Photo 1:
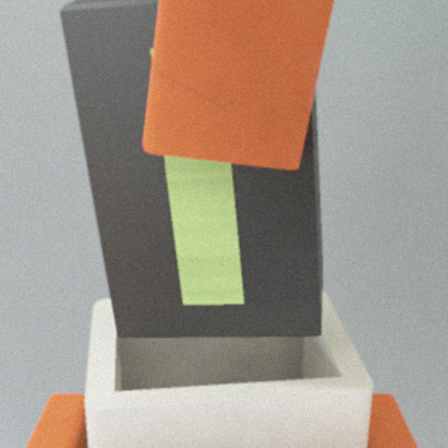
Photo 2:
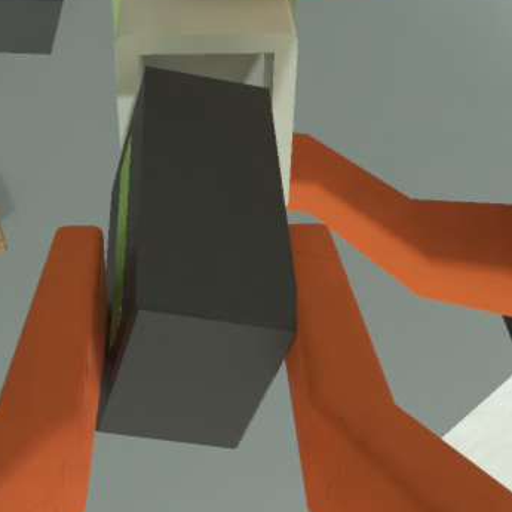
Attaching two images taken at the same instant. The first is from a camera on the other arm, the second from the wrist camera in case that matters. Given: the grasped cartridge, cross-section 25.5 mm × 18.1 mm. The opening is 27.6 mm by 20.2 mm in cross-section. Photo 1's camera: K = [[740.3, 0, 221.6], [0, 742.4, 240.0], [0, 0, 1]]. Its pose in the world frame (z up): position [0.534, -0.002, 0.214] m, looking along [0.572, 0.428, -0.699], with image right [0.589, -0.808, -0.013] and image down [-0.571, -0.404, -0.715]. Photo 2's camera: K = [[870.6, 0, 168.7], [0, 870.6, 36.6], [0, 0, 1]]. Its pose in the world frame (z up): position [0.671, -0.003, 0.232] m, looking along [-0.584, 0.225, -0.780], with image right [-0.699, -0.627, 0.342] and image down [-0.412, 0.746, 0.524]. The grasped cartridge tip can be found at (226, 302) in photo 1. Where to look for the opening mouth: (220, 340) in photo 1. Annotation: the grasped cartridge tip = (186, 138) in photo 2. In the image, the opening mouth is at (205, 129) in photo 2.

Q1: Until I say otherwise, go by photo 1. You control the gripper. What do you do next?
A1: Swing the grasped cartridge's tail end 5° right, pivoting on its tip. Twist it 14° counterclockwise, as seen from its tail end. Move the grasped cartridge 0.8 mm left and 3.1 mm closer to the camera. Then guide it straight in.
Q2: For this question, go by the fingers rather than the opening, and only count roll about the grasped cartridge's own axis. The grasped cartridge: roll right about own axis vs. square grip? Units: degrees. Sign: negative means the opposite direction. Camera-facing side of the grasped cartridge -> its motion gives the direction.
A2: -14
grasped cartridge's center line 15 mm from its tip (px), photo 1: (216, 198)
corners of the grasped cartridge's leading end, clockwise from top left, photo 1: (152, 275), (319, 271), (317, 336), (122, 338)
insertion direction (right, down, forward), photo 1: [0.00, 0.92, 0.40]
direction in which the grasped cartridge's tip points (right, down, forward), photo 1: [0.09, 0.91, 0.41]
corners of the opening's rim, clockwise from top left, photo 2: (136, 54), (274, 52), (268, 196), (144, 197)
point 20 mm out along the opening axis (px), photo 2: (209, 218)
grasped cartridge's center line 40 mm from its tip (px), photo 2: (191, 381)
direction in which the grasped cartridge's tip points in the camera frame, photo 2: [0.00, -0.59, 0.80]
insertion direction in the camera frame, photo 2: [0.01, -0.52, 0.86]
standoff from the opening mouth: 3.9 mm
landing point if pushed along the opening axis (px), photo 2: (186, 123)
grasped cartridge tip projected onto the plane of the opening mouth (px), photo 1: (226, 328)
